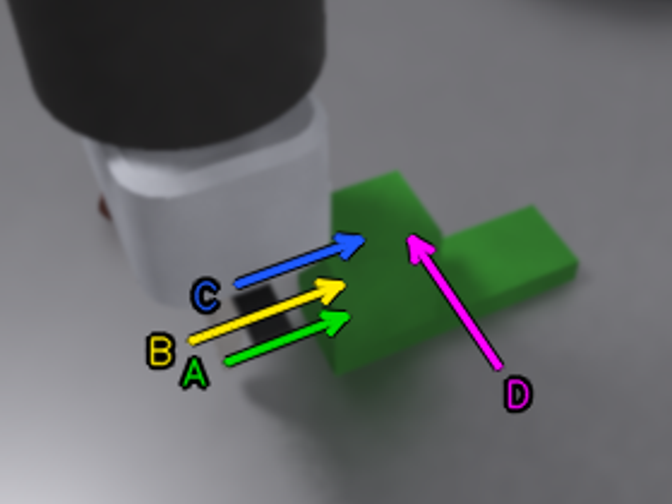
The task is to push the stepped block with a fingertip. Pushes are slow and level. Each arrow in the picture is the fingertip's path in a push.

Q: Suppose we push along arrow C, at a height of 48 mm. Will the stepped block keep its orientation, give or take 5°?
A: Yes.
